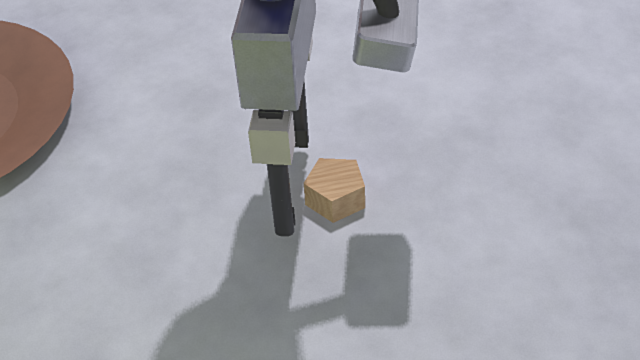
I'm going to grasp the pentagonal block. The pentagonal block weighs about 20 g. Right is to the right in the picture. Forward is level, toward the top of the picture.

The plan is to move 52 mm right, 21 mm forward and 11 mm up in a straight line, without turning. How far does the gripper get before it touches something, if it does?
About 31 mm
